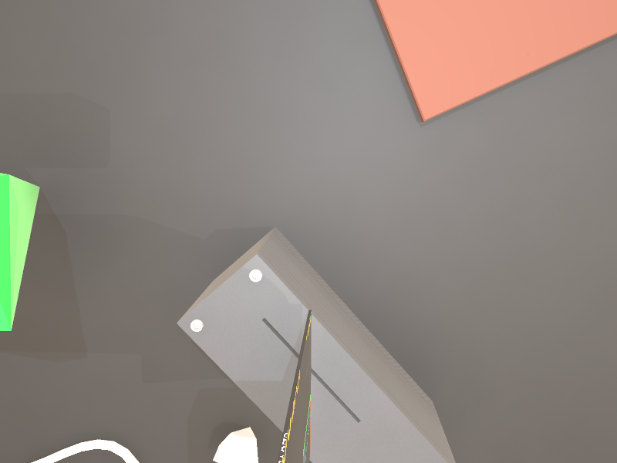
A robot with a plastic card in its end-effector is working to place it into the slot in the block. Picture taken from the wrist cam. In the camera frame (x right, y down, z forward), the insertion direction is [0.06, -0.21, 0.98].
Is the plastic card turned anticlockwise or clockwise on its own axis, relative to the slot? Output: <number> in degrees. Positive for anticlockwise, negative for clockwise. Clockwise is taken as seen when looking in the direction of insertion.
-41

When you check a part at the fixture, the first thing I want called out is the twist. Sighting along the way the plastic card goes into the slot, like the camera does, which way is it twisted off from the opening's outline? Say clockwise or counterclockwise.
clockwise

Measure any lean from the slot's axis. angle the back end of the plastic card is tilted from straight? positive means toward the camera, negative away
+2°

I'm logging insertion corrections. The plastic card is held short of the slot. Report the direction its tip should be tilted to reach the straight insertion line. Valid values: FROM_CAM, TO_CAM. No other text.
TO_CAM

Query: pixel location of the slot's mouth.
(312, 371)

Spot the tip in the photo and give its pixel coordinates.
(309, 381)

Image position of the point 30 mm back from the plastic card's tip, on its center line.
(302, 437)

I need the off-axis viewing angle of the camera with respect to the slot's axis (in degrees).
31°

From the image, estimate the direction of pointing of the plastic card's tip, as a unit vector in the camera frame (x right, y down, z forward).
[0.08, -0.17, 0.98]

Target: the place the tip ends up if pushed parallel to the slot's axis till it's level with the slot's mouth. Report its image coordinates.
(310, 371)

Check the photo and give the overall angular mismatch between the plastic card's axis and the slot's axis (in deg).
2°
